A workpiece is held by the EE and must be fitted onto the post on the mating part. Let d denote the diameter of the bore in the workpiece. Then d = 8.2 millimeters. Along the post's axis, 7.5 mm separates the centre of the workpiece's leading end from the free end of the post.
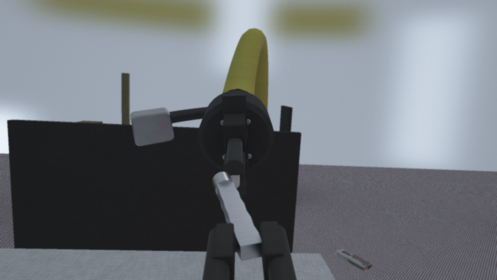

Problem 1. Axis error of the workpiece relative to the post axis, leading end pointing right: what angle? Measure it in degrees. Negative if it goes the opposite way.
-13
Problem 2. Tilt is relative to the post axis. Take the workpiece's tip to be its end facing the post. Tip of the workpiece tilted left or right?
Left
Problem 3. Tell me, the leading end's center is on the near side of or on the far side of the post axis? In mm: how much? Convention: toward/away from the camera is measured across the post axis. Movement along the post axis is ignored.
5.4 mm to the near side
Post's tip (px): [233, 183]
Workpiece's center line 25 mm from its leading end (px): [229, 199]
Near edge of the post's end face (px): [234, 178]
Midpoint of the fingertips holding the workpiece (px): [247, 235]
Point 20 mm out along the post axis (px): [233, 198]
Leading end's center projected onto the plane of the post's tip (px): [222, 175]
